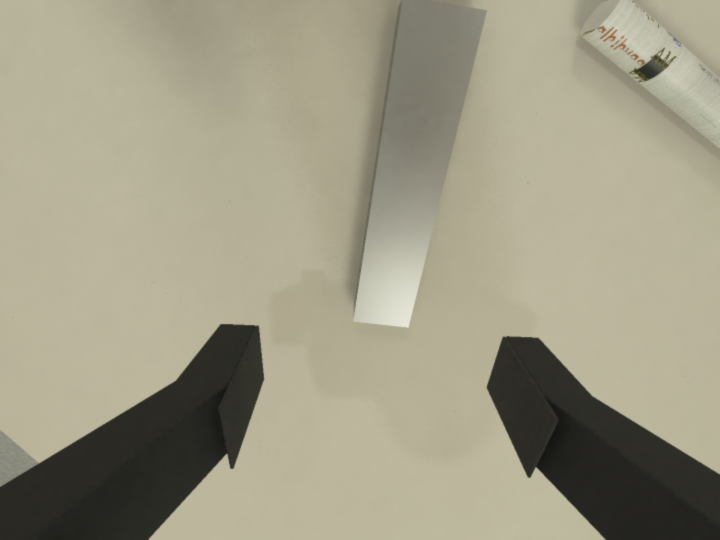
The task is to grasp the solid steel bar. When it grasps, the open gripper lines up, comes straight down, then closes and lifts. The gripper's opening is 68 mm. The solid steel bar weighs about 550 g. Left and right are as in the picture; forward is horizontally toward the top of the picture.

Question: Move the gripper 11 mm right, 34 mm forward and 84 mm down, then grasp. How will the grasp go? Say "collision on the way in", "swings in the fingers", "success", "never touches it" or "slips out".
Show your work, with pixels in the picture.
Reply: Open fingertips: (323, 177) and (465, 185)
Their height above the table: 7 mm
Way in: clear.
The fingers overlap it by 8 mm from their tips.
Width at the pads: 31 mm
Once gripped, the pads press on it head-on.
Weight: about 550 g
Center of mass: (404, 194), 6 mm horizontally from the middle of where it's gripped
The pads can hold that.
Answer: success
